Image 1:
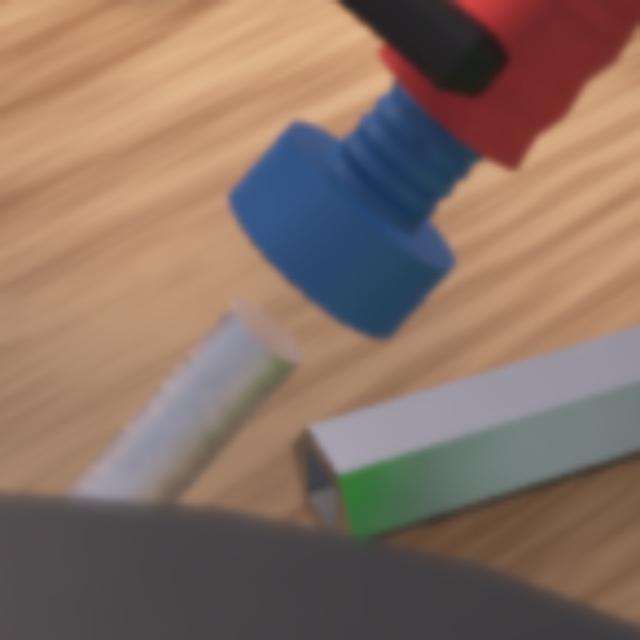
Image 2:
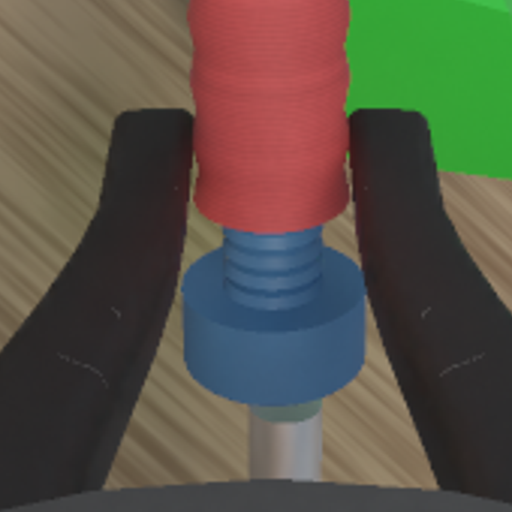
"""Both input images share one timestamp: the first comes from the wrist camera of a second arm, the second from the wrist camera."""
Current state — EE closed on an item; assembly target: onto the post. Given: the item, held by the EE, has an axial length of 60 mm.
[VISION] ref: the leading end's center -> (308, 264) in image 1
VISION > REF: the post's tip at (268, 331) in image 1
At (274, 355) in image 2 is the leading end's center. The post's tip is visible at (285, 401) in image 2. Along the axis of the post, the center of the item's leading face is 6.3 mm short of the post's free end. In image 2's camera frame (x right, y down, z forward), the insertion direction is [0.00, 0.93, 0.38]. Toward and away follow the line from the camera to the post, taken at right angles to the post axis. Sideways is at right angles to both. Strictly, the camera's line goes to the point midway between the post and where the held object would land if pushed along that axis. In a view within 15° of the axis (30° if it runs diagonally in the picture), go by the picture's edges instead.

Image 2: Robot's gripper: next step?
Shift the item 1.1 mm to the right and 1.3 mm away from the viewer. Then slide it straight on.
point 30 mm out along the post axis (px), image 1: (501, 68)
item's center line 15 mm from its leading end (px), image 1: (425, 134)
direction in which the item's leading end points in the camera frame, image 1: [-0.62, 0.76, 0.21]
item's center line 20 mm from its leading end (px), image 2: (271, 175)
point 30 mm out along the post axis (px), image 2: (286, 134)
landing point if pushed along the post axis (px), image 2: (274, 409)
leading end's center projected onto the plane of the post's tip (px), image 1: (261, 318)
